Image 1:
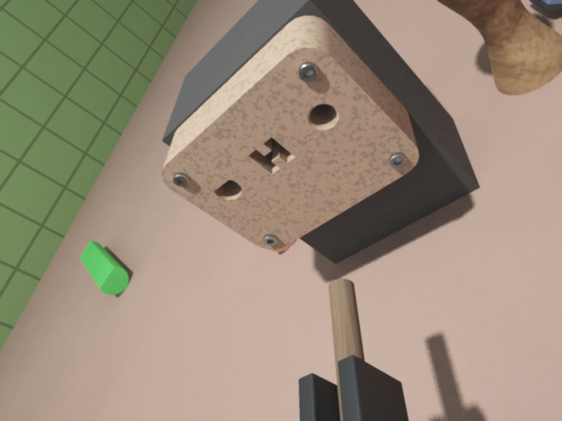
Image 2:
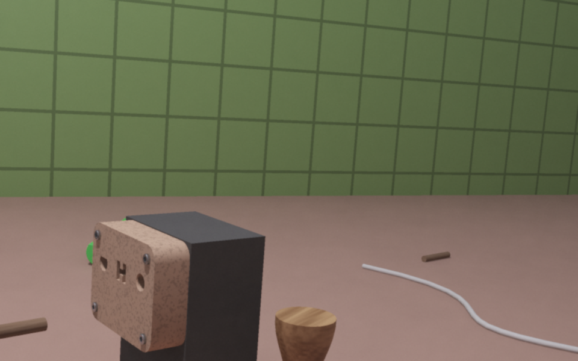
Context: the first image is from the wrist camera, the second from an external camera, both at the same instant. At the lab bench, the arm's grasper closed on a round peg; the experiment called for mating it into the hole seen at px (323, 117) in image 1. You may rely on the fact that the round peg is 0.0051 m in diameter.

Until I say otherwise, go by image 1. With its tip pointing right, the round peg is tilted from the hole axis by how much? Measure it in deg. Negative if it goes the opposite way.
-2.2
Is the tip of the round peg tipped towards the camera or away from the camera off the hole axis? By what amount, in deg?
Away, 1.6°
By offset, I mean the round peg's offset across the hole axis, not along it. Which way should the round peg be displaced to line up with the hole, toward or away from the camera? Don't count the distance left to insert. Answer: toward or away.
toward
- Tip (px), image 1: (341, 286)
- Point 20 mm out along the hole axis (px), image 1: (326, 176)
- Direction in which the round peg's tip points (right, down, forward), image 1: [0.00, -0.69, 0.72]
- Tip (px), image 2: (44, 324)
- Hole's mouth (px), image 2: (140, 282)
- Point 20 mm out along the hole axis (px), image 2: (91, 288)
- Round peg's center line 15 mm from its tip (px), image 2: (4, 331)
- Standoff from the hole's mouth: 34.2 mm
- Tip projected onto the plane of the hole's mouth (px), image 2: (128, 311)
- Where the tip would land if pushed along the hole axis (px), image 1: (333, 172)
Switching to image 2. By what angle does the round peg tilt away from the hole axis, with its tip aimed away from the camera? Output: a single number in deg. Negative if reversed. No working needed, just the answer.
2.6
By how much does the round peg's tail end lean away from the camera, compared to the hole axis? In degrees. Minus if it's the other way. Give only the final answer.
-2.6
